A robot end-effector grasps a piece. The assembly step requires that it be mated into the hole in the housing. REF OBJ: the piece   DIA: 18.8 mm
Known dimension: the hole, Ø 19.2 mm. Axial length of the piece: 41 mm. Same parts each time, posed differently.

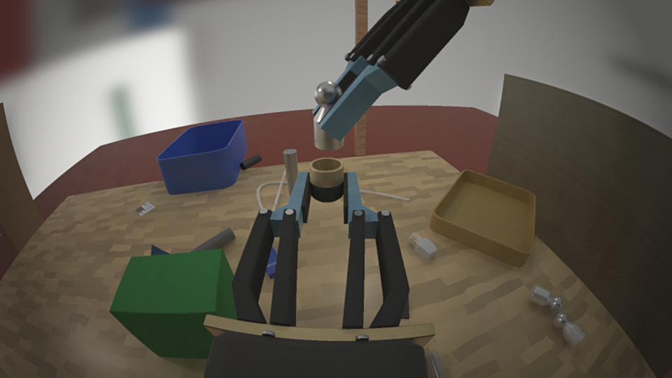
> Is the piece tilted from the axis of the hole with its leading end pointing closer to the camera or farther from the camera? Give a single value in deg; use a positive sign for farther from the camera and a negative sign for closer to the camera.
2

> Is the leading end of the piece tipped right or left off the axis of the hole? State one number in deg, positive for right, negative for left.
0

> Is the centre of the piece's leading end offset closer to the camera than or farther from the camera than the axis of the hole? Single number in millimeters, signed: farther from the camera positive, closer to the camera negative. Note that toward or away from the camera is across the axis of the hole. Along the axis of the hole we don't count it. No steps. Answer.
2

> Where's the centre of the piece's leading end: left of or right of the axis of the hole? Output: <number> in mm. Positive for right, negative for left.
2

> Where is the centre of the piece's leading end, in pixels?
(329, 144)

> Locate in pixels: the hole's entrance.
(326, 164)

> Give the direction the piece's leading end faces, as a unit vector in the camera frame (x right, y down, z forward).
[0.00, 0.85, 0.52]

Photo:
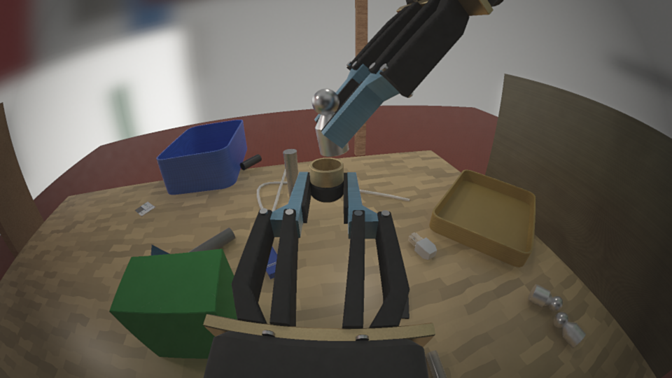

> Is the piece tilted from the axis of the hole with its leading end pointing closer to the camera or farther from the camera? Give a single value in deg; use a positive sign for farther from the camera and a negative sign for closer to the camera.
-2

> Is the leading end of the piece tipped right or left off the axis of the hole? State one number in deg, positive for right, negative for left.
9

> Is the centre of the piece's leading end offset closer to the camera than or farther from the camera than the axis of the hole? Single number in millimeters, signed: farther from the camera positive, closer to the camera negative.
1

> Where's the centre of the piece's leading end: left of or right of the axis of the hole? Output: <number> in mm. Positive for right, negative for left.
5

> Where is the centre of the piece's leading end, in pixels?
(334, 151)

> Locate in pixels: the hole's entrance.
(326, 164)

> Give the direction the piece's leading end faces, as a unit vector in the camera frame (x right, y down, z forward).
[0.16, 0.88, 0.46]

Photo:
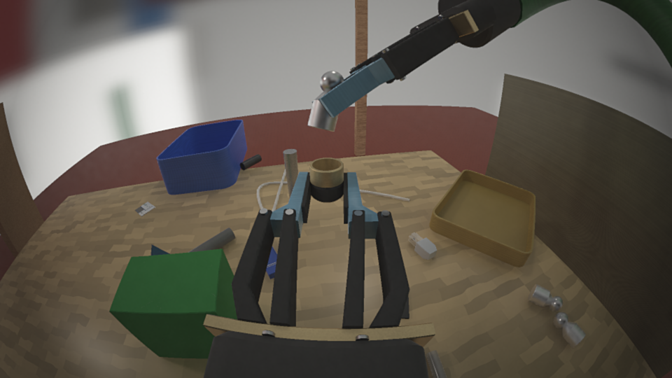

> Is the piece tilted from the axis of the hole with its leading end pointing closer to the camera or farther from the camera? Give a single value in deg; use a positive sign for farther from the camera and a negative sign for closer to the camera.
-16

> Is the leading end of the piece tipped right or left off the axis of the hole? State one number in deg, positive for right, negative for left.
-14

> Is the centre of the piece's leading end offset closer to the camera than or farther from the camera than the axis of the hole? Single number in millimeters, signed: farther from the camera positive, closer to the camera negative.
14

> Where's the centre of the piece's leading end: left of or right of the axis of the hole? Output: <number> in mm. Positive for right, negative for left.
-3

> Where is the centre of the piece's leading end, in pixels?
(320, 128)

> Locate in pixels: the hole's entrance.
(326, 164)

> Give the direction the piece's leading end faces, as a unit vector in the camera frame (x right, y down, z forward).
[-0.23, 0.95, 0.20]

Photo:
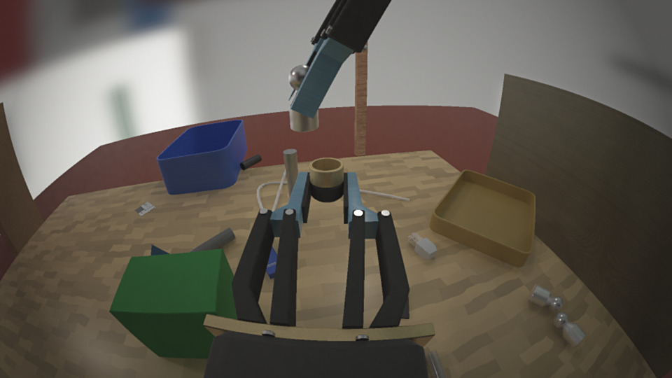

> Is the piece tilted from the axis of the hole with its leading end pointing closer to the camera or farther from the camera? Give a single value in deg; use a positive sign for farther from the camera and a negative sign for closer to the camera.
4

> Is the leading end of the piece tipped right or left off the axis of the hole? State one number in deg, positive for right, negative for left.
0

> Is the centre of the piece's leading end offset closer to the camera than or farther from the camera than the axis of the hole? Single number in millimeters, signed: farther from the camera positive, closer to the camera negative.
11

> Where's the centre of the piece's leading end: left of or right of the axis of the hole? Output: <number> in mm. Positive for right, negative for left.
-13

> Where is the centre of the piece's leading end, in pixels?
(304, 127)

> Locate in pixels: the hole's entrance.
(326, 164)

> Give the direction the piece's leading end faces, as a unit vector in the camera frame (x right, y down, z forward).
[0.00, 0.83, 0.55]

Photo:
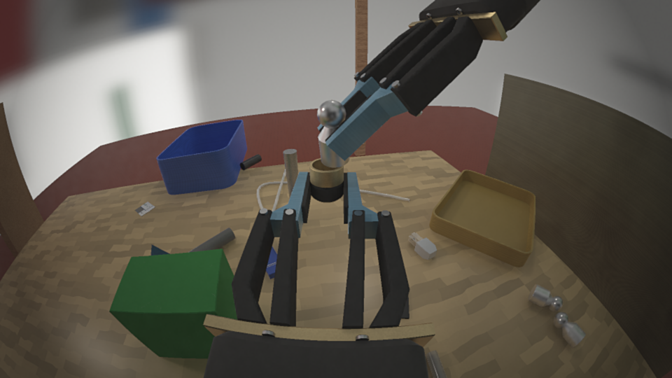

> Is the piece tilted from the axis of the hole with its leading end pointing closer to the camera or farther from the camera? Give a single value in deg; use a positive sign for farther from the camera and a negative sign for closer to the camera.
12

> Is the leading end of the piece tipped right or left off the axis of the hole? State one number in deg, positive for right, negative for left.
4

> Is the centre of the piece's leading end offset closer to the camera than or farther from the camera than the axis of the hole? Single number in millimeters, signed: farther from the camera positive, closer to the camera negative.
1

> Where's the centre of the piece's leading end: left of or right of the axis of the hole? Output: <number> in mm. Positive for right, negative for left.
6

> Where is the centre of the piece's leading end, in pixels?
(335, 159)

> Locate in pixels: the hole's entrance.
(326, 164)

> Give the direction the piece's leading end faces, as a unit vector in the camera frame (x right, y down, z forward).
[0.06, 0.75, 0.66]
